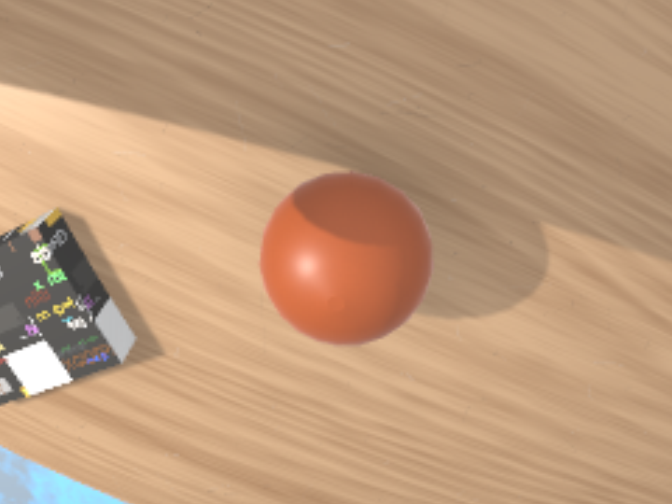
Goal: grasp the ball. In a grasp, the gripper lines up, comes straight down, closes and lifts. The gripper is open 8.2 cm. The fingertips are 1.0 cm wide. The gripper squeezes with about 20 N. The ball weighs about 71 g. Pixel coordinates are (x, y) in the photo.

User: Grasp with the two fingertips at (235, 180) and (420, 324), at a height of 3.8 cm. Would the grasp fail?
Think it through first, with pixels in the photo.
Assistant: Way in: clear.
The fingers overlap it by 2.3 cm from their tips.
Width at the pads: 5.8 cm
Once gripped, the pads press on it about 10° from head-on.
Weight: about 71 g
Center of mass: (346, 258), 0.1 cm horizontally from the middle of where it's gripped
The pads can hold that.
Answer: No
